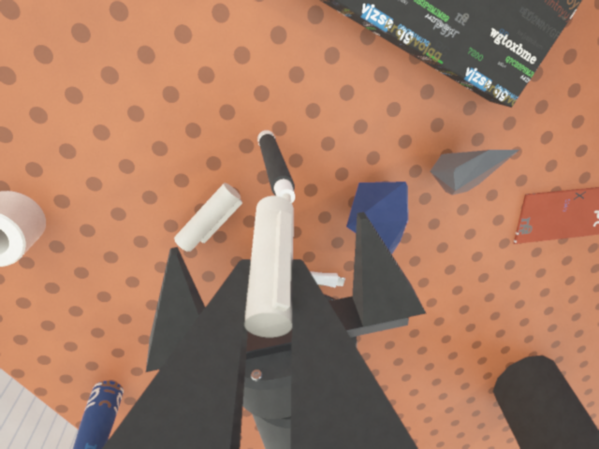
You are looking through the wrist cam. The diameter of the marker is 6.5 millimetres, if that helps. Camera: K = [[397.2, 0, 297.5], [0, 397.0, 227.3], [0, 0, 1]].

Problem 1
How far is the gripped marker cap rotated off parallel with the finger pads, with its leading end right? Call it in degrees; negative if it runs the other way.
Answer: 0

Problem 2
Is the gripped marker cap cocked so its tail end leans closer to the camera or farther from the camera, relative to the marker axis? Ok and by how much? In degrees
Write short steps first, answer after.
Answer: Leading end at (275,209)
30 mm back along its center line: (270,284)
If it were straight, that would be at (287,255)
The difference has a component of 28.0 px farther from the camera
At about 3.19 px/mm, that's 28.0 / 3.19 = 8.8 mm
Its tail end leans asin(8.8 / 30) = 17° that way, so its leading end points closer to the camera
So: Farther, 17 degrees

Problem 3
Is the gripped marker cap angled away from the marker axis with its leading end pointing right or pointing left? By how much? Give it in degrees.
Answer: Right, 13 degrees
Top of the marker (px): (288,204)
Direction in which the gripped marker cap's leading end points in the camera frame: [0.00, -0.72, 0.69]
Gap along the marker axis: 2.2 mm
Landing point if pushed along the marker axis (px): (274,206)
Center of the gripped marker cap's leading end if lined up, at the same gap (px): (289,206)
